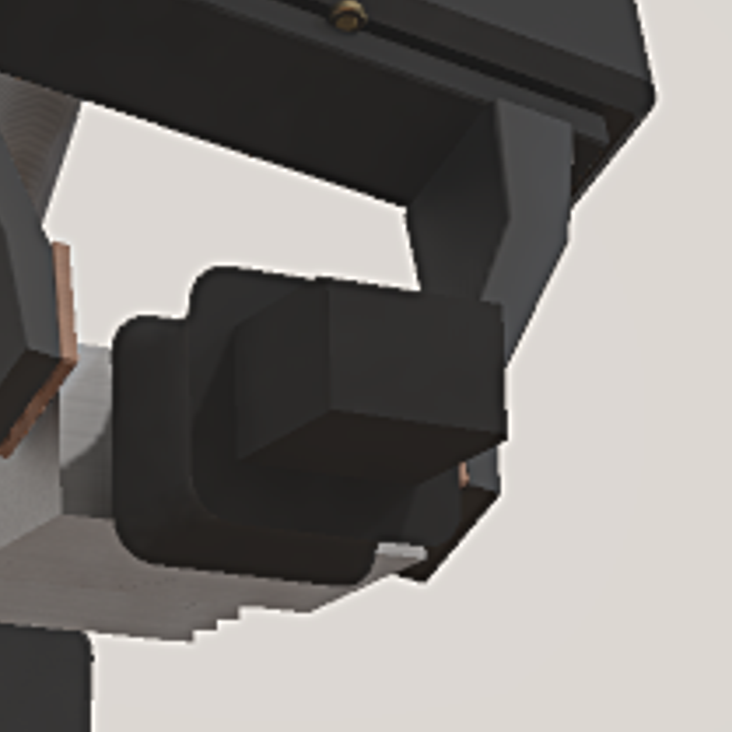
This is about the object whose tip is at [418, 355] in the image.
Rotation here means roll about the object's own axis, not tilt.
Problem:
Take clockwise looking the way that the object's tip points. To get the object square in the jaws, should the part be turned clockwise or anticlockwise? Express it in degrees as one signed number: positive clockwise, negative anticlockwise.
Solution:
-8.9
